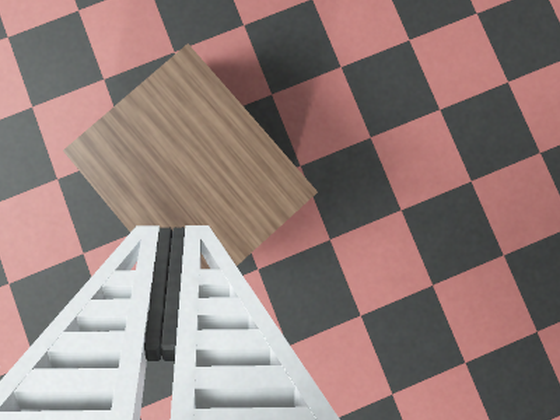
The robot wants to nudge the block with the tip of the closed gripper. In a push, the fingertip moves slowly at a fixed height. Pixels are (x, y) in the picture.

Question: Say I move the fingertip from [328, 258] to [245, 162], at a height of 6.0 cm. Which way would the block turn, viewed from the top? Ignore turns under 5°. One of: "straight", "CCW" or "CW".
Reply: CCW
